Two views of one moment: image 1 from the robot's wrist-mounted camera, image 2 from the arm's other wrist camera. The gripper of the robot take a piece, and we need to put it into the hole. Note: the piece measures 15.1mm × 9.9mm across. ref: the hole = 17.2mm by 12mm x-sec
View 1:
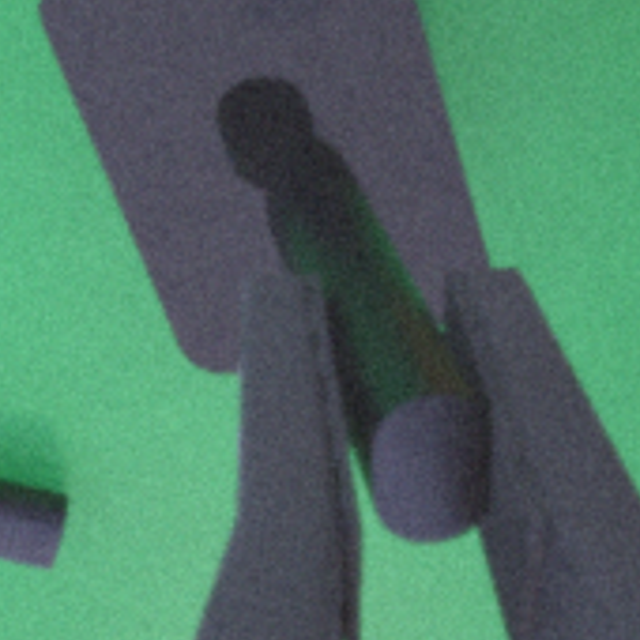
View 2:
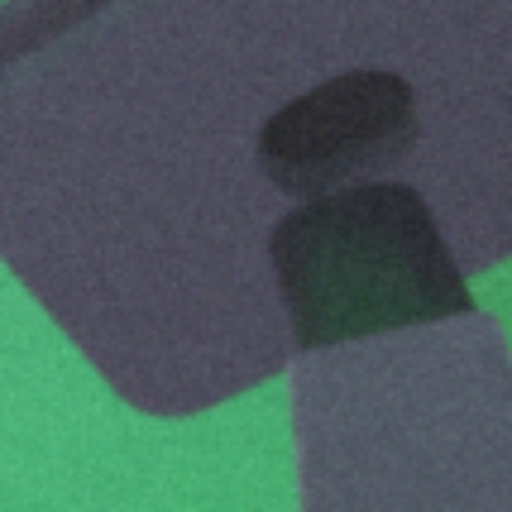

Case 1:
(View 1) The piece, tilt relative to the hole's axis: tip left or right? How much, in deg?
6° left
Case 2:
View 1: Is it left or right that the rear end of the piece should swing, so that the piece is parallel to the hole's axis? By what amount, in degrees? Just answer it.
6° left
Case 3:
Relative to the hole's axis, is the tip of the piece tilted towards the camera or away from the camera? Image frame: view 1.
away
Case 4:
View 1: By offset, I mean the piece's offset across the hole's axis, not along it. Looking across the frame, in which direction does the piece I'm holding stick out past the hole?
To the right.
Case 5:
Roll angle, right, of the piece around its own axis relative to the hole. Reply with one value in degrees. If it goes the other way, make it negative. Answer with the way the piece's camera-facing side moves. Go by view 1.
15
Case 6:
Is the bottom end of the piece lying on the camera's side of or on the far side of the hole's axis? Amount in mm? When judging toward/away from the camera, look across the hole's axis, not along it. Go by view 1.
2 mm to the far side
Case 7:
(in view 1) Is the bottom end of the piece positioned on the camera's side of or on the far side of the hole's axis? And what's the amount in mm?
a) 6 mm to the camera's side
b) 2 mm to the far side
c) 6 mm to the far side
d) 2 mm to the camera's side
b
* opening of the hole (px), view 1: (268, 134)
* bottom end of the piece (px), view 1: (306, 194)
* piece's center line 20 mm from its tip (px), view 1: (348, 284)
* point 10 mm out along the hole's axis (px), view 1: (277, 175)
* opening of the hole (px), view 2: (340, 136)
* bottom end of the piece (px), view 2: (348, 233)
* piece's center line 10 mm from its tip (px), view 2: (376, 302)
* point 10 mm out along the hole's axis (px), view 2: (354, 189)
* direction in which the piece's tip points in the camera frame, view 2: [-0.04, -0.51, 0.86]
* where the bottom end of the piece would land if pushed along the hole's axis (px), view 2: (331, 168)
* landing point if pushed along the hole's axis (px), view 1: (295, 144)
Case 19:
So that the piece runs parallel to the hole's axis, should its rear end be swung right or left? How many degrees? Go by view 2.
5° left
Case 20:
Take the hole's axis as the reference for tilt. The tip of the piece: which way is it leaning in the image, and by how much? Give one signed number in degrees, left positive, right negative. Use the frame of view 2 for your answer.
5°
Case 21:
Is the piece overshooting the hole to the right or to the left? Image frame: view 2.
left
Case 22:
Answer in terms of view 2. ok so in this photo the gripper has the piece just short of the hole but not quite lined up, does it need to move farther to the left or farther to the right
farther to the right
